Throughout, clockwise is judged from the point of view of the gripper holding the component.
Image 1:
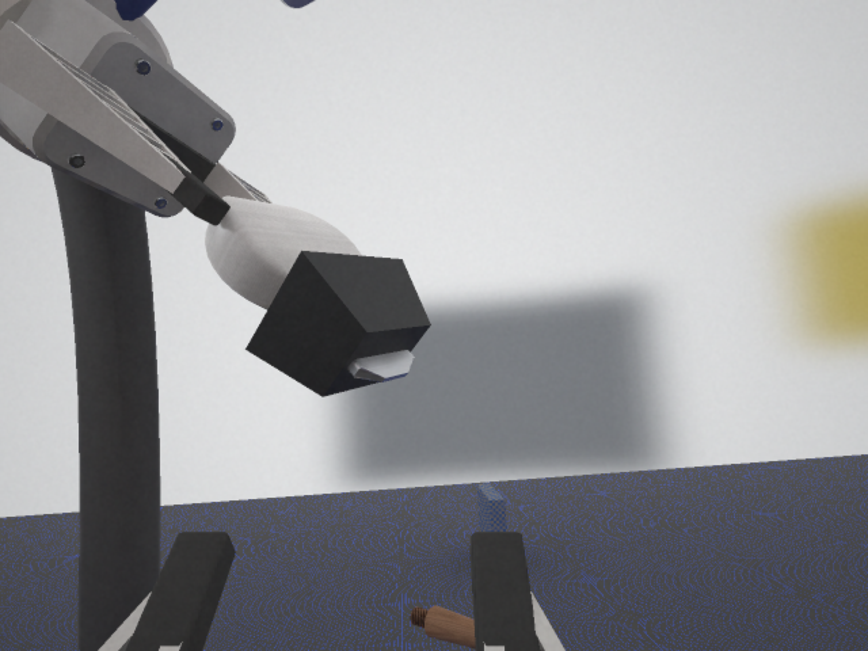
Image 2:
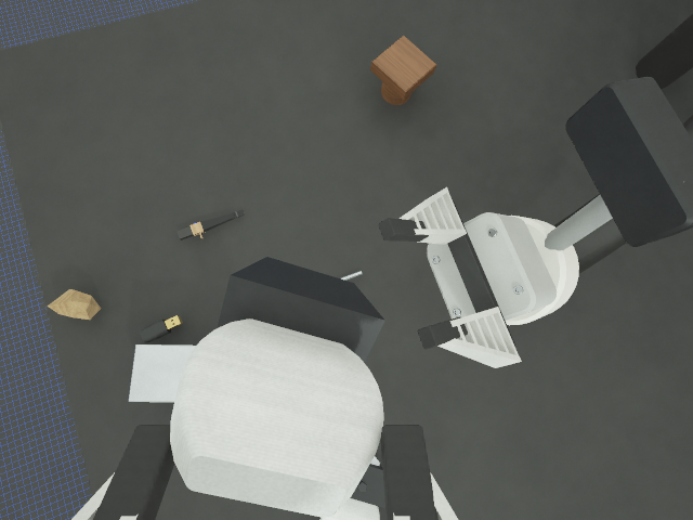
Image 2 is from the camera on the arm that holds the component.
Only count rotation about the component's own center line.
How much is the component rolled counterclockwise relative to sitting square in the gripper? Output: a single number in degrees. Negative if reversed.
-19.4
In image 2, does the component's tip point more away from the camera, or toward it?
Away
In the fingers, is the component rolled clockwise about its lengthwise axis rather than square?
Yes
